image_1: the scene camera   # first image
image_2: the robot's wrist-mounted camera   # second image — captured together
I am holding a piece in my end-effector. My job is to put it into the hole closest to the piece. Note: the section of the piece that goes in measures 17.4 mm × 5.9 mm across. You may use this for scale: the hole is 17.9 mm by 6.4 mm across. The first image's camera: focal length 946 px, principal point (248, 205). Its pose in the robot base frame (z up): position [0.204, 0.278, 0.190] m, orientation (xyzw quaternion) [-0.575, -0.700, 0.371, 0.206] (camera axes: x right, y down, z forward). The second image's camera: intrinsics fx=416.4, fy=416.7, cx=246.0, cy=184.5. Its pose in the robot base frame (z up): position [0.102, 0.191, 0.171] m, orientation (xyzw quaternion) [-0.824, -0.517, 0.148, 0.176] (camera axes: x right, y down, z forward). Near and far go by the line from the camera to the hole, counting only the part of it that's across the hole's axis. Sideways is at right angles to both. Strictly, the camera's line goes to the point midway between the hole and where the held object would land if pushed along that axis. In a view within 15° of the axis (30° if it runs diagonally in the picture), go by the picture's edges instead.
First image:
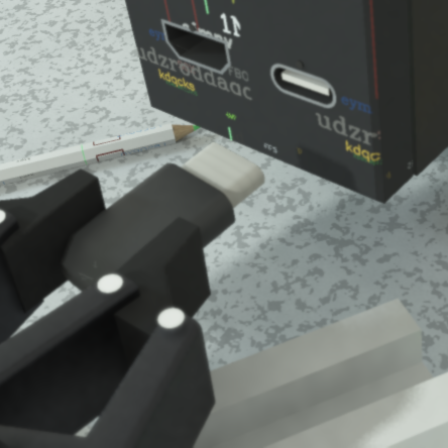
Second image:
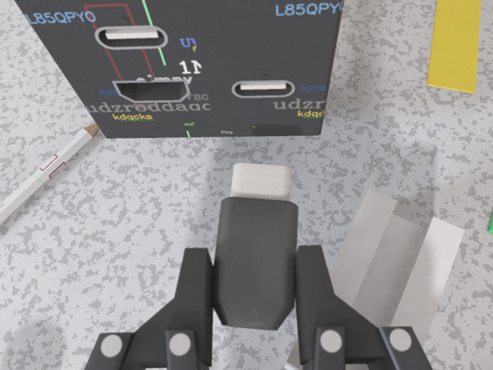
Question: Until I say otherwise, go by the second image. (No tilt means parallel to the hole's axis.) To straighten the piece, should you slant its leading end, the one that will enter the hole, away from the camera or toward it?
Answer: away
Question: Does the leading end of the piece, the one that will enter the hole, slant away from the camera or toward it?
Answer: toward
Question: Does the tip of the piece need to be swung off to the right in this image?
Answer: No.
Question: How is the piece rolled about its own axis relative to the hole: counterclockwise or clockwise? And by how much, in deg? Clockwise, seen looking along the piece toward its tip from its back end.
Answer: Clockwise, 2°
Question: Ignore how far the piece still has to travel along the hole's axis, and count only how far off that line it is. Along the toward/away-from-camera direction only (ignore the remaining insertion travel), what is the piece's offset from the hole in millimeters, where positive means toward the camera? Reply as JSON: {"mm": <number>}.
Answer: {"mm": -6}
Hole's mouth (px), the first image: (302, 85)
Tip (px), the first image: (238, 162)
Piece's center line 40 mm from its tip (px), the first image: (102, 269)
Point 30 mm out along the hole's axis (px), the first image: (216, 153)
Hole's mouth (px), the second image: (263, 89)
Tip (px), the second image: (262, 167)
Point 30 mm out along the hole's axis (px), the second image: (262, 174)
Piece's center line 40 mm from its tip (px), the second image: (251, 305)
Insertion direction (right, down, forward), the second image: [0.02, -0.90, 0.44]
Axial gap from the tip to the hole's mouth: 24 mm
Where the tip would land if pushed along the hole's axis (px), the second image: (263, 102)
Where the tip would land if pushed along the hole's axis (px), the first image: (305, 108)
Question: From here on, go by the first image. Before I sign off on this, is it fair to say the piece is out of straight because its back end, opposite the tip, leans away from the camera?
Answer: Yes
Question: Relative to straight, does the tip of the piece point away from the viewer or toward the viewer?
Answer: toward
